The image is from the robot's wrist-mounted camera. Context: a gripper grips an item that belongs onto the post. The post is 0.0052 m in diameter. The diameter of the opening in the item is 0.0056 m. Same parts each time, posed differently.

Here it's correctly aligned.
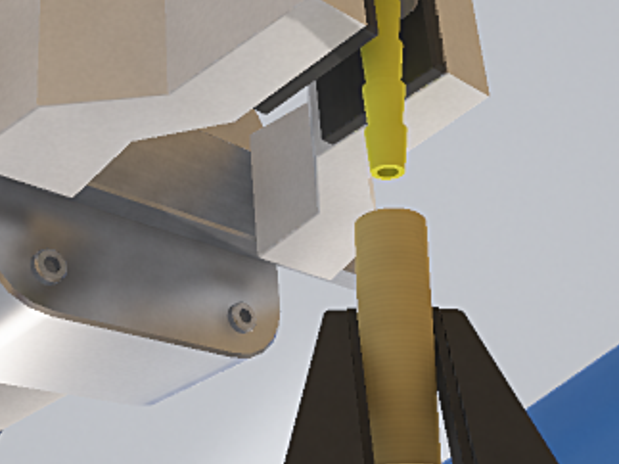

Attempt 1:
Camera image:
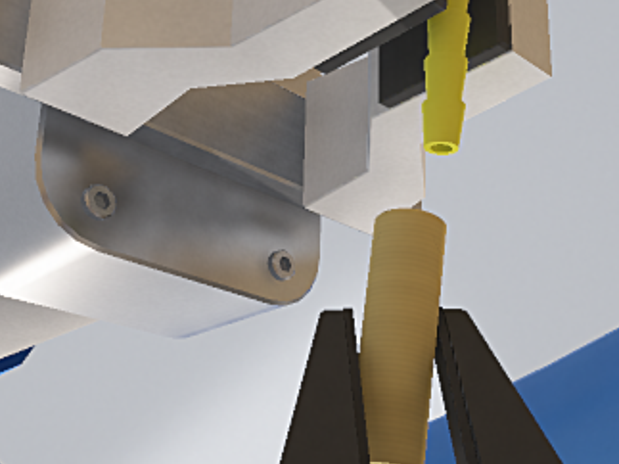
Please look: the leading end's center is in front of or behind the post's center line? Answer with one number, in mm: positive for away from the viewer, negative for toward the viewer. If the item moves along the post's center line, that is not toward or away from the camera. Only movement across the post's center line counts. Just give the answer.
-0.4
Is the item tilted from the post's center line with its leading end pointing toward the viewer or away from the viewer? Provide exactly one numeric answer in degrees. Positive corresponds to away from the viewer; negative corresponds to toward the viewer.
5
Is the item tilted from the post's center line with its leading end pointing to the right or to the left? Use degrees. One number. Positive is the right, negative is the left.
2
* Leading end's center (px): (410, 222)
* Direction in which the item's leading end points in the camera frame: [0.13, -0.94, 0.31]
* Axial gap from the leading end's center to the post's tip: 9.4 mm

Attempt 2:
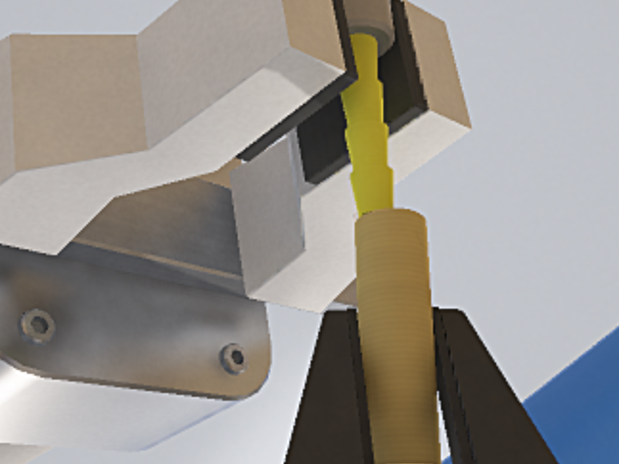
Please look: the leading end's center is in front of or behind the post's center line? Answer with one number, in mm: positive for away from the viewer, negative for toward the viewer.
-0.3
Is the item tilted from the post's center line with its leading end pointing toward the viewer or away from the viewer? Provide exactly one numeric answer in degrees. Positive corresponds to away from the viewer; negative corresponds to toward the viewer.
1
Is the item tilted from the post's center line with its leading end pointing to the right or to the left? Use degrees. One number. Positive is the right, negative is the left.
4
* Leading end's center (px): (390, 221)
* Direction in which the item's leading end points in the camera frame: [-0.02, -0.95, 0.32]
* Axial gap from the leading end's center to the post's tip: 0.9 mm

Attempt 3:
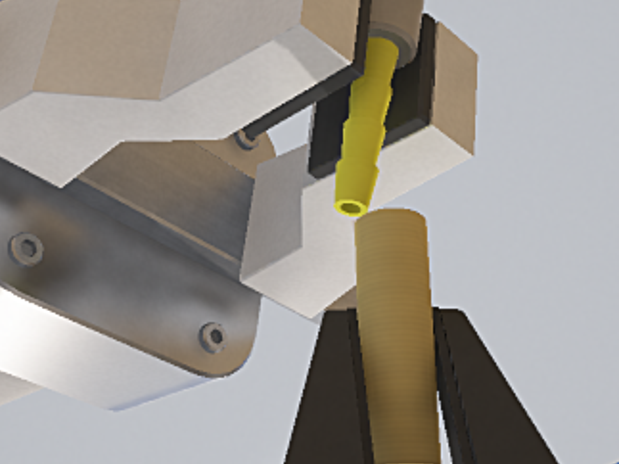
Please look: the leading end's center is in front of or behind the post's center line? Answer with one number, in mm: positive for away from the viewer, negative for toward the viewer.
-2.4
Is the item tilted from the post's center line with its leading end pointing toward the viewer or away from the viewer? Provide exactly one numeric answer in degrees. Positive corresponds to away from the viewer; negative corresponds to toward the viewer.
-4
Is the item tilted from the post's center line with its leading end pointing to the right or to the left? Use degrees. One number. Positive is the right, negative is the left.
-11
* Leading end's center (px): (390, 221)
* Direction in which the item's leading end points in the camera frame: [-0.02, -0.95, 0.32]
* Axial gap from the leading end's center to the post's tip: 2.1 mm

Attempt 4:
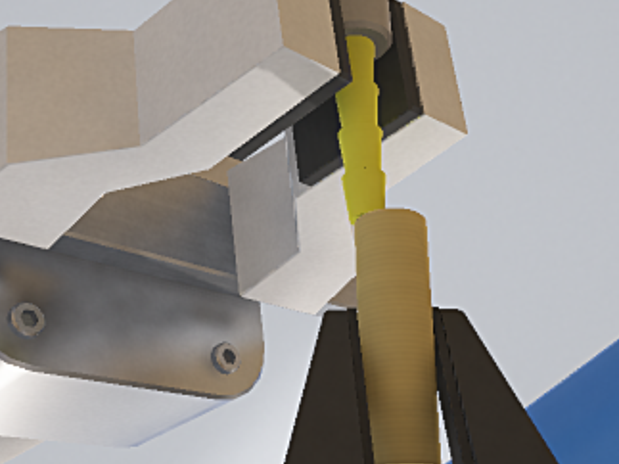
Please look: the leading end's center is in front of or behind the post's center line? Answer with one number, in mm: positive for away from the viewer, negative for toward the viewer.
0.3
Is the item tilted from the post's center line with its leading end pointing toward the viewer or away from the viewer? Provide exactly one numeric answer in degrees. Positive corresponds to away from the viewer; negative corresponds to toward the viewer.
0
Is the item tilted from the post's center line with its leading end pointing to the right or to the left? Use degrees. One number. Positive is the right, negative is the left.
2
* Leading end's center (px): (390, 221)
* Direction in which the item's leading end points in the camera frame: [-0.02, -0.95, 0.32]
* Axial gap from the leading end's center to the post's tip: 0.3 mm

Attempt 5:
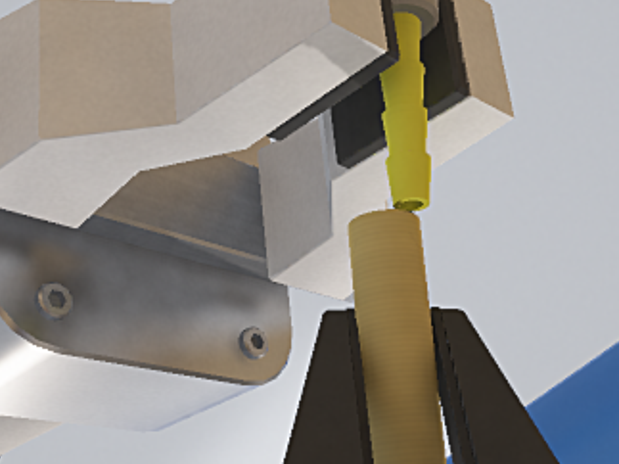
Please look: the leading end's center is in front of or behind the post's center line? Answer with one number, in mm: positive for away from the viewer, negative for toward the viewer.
3.2
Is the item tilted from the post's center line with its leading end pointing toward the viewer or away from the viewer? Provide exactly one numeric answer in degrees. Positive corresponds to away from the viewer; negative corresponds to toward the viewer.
-3
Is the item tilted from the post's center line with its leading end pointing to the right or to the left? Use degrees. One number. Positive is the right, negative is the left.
-2
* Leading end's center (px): (383, 221)
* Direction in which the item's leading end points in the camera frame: [-0.08, -0.96, 0.25]
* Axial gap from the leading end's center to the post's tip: 0.4 mm

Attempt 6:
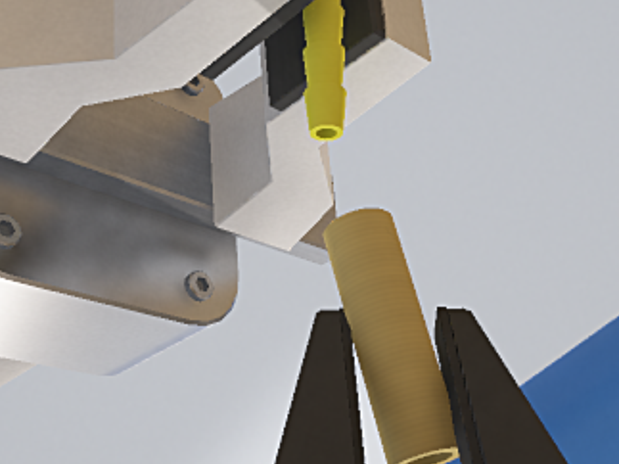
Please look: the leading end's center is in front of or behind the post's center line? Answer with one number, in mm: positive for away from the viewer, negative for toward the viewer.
-0.4
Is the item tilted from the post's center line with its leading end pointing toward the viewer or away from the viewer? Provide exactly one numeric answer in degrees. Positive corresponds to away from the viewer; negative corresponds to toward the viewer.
4
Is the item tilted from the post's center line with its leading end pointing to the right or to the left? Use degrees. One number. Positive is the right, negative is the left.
-13
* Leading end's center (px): (357, 224)
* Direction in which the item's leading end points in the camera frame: [-0.25, -0.90, 0.37]
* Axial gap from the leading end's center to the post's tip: 12.1 mm

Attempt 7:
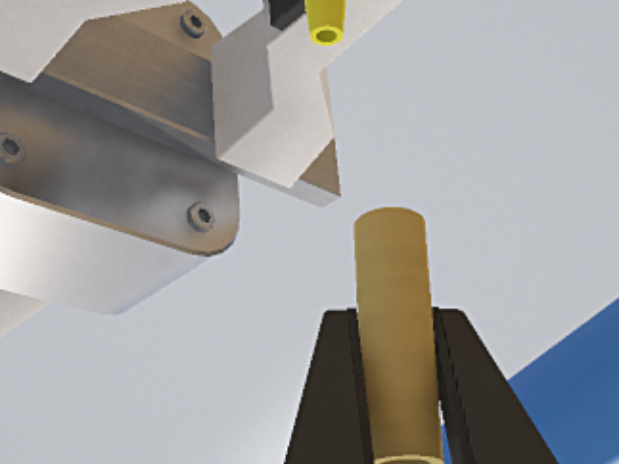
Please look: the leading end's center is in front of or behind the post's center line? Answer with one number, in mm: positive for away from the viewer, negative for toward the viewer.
2.6
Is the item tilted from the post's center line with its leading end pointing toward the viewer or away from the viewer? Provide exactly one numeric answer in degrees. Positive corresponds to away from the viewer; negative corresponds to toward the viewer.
3
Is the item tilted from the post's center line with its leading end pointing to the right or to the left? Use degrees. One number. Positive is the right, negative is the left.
0
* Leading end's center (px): (389, 222)
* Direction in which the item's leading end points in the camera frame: [-0.03, -0.92, 0.39]
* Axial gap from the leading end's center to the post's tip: 23.9 mm
